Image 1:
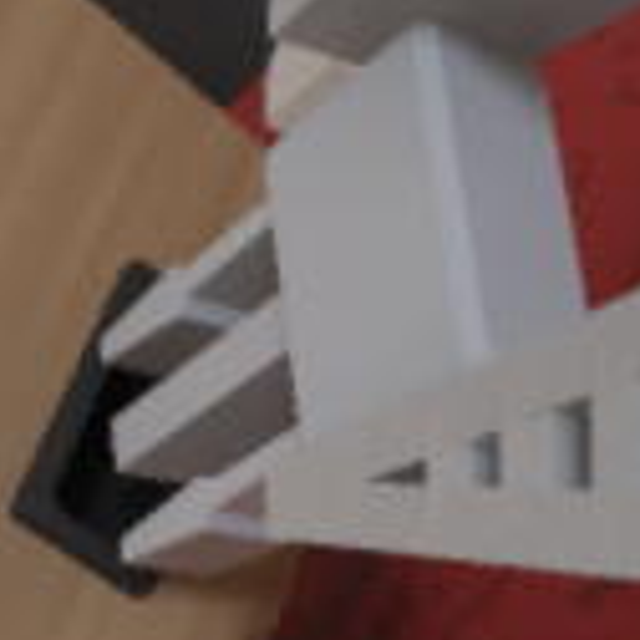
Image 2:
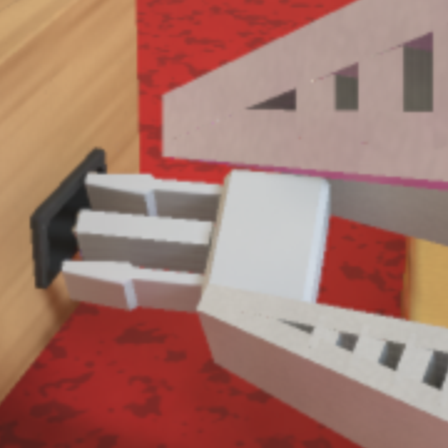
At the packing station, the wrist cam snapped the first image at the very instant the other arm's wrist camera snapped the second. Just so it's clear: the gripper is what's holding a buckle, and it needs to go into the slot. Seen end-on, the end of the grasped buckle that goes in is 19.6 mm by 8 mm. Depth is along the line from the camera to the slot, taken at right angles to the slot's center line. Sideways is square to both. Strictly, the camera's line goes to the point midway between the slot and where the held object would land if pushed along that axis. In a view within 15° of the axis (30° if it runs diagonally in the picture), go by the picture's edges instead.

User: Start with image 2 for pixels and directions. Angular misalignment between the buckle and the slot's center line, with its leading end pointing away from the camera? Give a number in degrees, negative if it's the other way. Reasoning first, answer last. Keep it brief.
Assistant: If it were straight, the buckle would be seen about 68° from end-on
It's seen about 75° from end-on
Its tail end leans 75 - 68 = 7° away from the camera, so its leading end points towards the camera
=> -7
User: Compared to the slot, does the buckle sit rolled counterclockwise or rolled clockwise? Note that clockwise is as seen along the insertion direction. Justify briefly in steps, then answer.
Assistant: Across its leading end, its midline runs from (66, 285) to (92, 188)
Matched to the slot, that would run from (63, 265) to (94, 208)
So it's rolled about 26° counterclockwise
=> Counterclockwise
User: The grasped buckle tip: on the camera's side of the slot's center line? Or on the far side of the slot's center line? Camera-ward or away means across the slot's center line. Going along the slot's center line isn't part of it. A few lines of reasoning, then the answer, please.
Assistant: Image 2: leading end at (79, 236), slot at (77, 217)
Image 1: leading end at (156, 457), slot at (145, 423)
Let g be the gap along the axis, d the offset away from image 2's camera, and s the offset downward in image 2
s ≈ 2.6 mm
In image 2 it looks 0.8 mm out along the axis: 0.93 g + 0.38 d = 0.8
In image 1 it looks -0.5 mm out along the axis: 0.59 g + 0.81 d - 0.02 s = -0.5
Solving: g = 1.5 mm, d = -1.7 mm
=> Camera's side
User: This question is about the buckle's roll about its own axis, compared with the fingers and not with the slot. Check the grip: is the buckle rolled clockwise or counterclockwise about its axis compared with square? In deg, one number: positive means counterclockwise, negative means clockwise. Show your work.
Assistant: Across its leading end, its midline runs from (66, 285) to (92, 188)
Square in the fingers, that would run from (66, 286) to (91, 187)
So it's rolled about 1° clockwise
=> -1
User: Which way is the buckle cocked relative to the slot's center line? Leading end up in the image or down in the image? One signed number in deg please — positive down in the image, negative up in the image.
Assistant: 4
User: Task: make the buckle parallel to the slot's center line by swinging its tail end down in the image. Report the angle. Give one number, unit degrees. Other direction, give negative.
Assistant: 4
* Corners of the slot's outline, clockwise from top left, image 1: (147, 283), (235, 351), (143, 566), (46, 502)
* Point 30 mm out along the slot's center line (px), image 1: (406, 270)
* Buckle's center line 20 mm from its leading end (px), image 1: (333, 333)
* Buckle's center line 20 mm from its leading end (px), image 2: (211, 248)
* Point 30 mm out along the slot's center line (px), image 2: (268, 251)
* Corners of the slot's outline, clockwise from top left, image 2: (102, 162), (104, 212), (50, 275), (46, 223)
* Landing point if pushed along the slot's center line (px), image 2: (69, 234)
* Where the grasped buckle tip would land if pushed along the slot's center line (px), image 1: (145, 463)
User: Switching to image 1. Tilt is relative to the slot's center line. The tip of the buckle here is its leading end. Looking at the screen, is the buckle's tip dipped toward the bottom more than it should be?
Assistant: Yes
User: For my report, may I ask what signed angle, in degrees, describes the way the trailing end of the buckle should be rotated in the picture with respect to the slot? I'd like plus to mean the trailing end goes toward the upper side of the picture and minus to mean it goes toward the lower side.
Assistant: -4°
